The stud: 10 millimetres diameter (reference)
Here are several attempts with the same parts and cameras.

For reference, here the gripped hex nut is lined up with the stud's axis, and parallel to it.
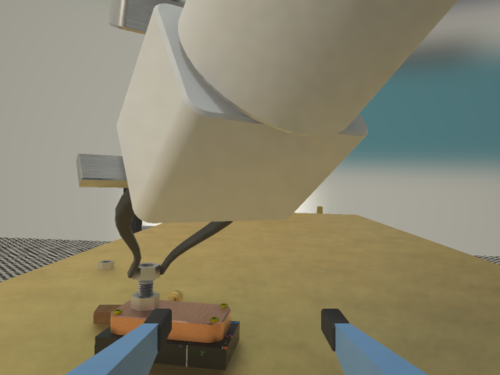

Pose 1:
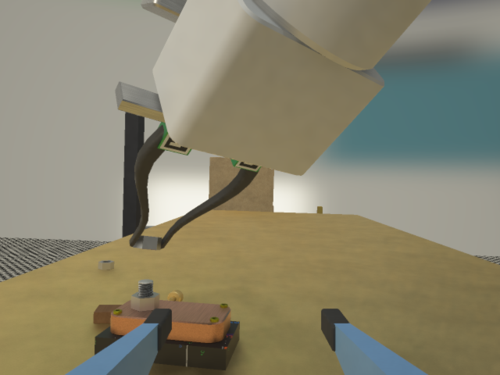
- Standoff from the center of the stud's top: 21.2 mm

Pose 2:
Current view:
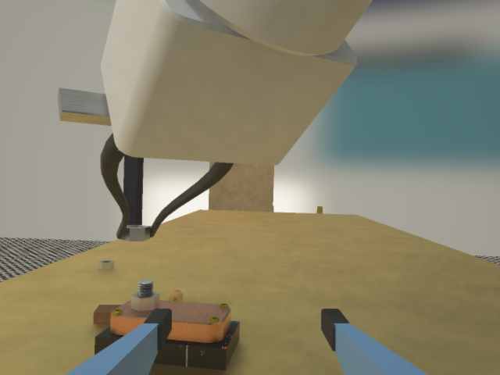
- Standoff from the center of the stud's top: 27.9 mm

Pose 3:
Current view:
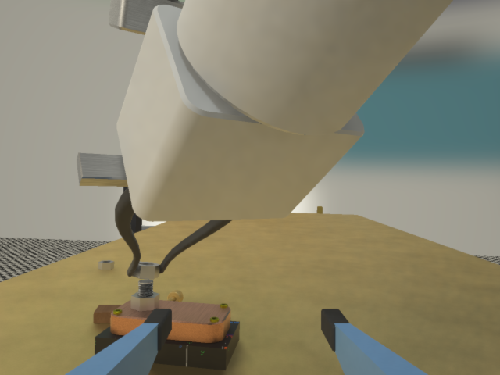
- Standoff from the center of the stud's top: 2.5 mm

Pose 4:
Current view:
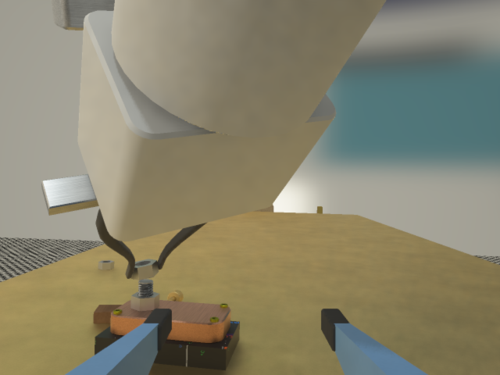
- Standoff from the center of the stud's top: 3.4 mm

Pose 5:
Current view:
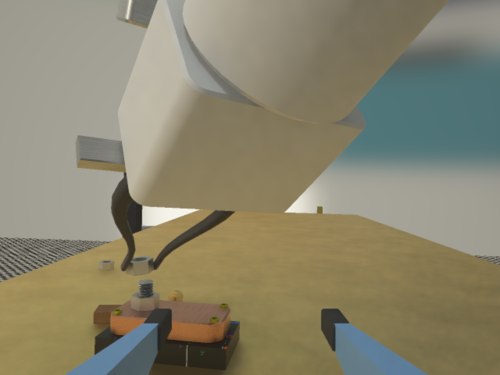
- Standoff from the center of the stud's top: 6.1 mm

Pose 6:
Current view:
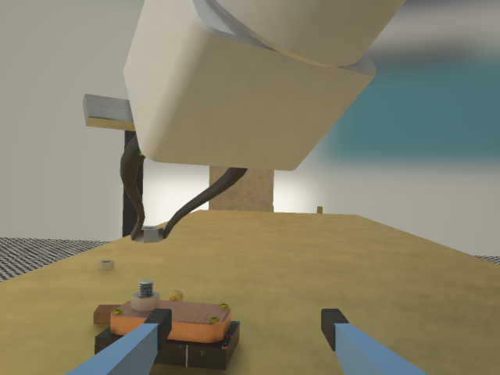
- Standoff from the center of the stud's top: 26.6 mm

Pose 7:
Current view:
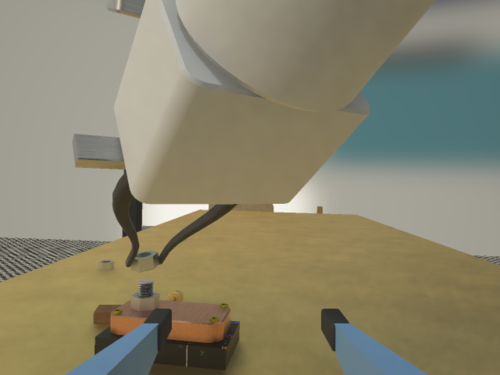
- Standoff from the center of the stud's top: 9.7 mm
